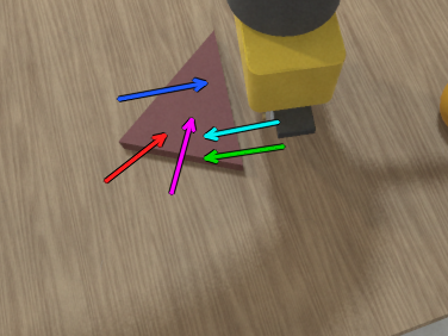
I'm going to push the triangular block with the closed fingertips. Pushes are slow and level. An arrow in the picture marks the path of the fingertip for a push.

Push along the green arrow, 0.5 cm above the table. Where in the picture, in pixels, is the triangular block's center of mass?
[193, 113]

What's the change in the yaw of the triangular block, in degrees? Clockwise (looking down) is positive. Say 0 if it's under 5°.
31
